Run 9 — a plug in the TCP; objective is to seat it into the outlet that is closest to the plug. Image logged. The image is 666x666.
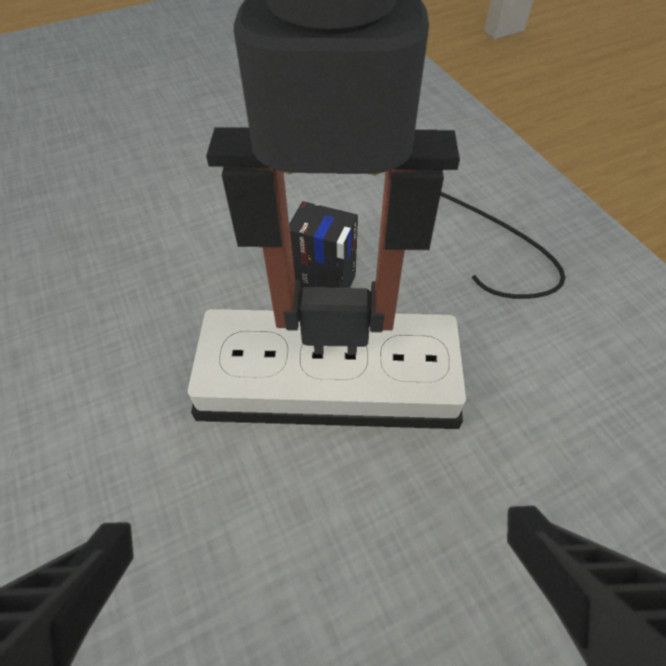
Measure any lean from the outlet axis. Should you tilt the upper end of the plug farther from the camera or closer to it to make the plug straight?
closer
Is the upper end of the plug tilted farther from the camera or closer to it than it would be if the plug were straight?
farther
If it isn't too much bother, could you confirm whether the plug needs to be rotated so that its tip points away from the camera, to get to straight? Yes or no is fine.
Yes
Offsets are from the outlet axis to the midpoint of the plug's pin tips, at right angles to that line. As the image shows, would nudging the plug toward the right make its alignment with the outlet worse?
Yes
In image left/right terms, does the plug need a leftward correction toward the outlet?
Yes
